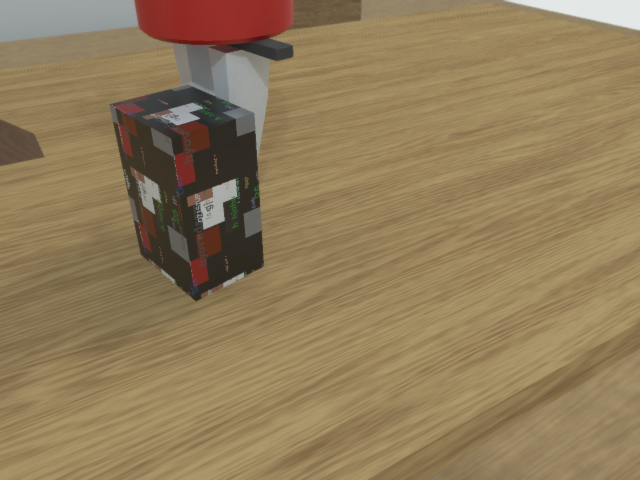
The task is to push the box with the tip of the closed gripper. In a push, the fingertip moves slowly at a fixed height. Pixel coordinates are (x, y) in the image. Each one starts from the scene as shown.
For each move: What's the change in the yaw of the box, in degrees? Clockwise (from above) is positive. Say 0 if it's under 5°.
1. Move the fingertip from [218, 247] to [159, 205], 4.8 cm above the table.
32
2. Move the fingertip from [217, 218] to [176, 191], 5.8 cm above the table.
11
